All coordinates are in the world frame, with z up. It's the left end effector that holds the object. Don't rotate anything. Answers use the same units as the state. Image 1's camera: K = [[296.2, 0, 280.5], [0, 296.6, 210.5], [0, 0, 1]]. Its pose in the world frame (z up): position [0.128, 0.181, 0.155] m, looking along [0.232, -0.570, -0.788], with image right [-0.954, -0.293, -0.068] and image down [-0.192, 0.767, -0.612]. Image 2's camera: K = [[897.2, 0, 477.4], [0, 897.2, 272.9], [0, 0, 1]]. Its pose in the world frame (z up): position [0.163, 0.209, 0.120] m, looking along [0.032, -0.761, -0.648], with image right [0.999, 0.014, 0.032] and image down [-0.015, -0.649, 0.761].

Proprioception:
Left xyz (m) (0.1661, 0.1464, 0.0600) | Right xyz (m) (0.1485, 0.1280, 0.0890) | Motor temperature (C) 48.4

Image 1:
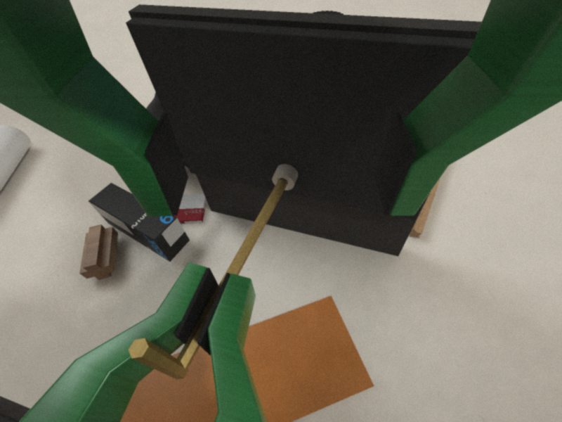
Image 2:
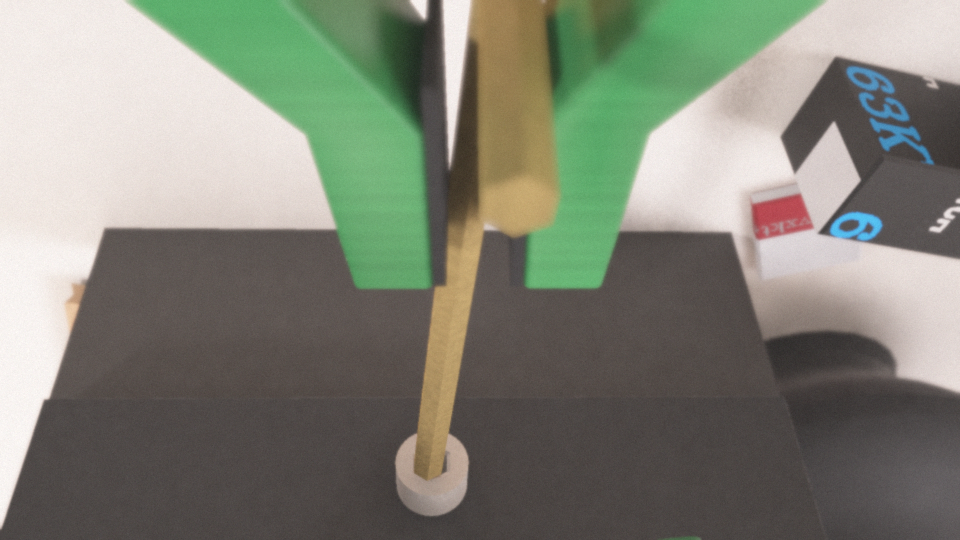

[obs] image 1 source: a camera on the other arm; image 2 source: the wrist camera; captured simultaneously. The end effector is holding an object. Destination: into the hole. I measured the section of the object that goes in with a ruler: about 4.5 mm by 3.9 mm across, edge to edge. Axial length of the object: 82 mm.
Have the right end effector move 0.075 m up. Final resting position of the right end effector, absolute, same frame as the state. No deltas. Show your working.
Now at (0.1485, 0.1280, 0.0890)
Move by (0.0000, 0.0000, 0.0750)
x: 0.1485 + 0.0000 = 0.1485
y: 0.1280 + 0.0000 = 0.1280
z: 0.0890 + 0.0750 = 0.1640
So: (0.1485, 0.1280, 0.1640)

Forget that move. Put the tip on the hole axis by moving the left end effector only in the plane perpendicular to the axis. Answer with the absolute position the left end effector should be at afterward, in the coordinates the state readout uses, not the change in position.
(0.1668, 0.1464, 0.0581)

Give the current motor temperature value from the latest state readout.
48.4 C
